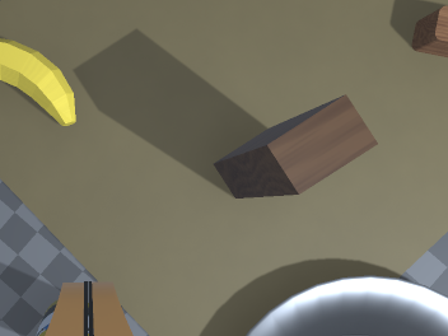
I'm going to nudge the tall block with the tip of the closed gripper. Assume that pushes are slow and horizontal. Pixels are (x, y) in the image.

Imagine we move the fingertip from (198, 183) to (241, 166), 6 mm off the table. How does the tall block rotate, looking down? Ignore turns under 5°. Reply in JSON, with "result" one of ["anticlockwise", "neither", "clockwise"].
{"result": "neither"}
